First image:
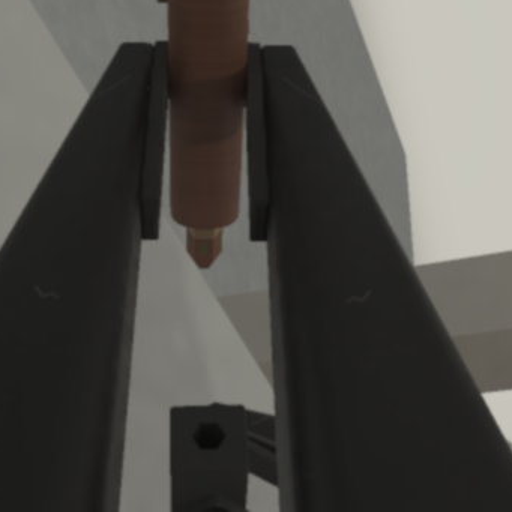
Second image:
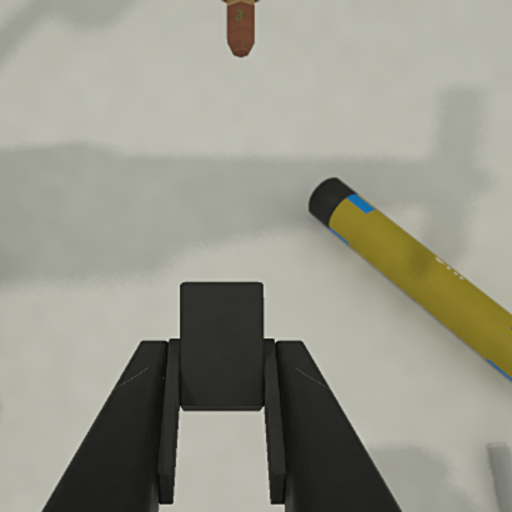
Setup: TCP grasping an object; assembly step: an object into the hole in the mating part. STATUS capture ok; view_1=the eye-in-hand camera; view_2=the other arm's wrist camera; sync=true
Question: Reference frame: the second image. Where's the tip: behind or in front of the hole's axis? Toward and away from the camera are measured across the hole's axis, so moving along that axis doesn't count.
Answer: behind
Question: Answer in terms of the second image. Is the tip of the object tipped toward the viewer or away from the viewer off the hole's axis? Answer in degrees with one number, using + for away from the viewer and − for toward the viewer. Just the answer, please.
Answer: 0
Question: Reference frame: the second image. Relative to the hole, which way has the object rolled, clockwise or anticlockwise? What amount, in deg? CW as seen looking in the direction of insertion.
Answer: 3° clockwise
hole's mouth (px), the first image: (208, 435)
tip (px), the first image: (203, 262)
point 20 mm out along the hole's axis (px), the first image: (210, 380)
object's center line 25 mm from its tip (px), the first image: (205, 166)
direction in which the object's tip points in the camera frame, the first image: [-0.03, 0.79, 0.61]
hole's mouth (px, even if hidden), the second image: (221, 290)
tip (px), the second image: (240, 53)
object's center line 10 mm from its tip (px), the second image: (240, 9)
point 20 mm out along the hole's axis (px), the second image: (221, 195)
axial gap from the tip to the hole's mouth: 51.7 mm
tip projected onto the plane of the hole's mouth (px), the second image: (241, 292)
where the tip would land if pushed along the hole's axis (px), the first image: (201, 419)
